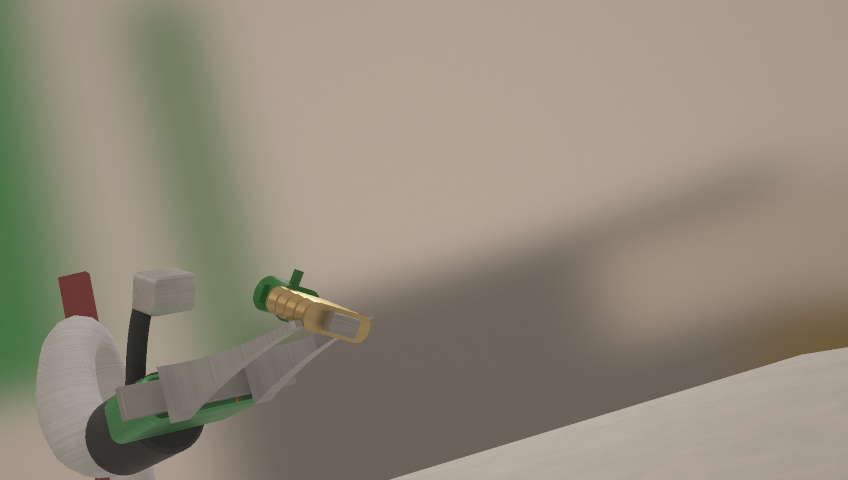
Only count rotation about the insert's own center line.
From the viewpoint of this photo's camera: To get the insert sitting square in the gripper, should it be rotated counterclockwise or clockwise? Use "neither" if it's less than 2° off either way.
Counterclockwise
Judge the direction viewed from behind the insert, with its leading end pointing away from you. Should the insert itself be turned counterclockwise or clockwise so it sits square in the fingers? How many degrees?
17° clockwise
